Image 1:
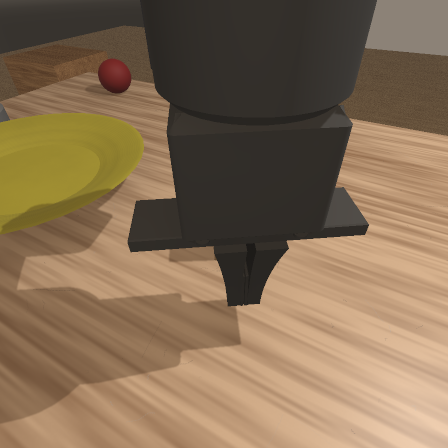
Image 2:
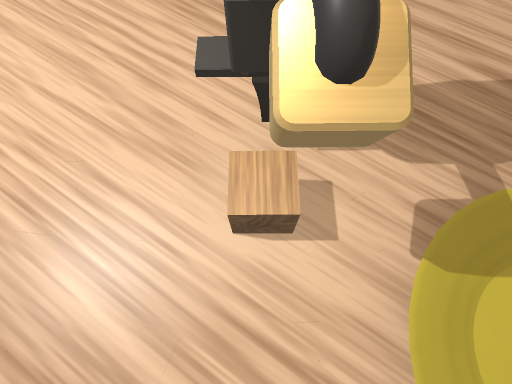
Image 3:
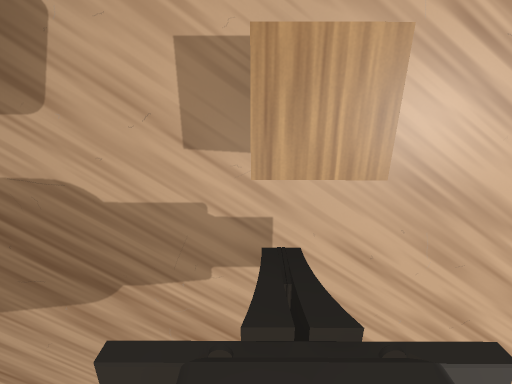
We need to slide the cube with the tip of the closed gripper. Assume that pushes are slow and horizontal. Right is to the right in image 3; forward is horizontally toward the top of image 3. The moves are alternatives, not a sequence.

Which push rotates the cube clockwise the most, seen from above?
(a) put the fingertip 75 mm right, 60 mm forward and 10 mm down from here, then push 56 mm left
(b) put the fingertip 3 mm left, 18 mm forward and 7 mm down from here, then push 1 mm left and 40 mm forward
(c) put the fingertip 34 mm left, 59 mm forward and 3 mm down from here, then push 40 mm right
(b)
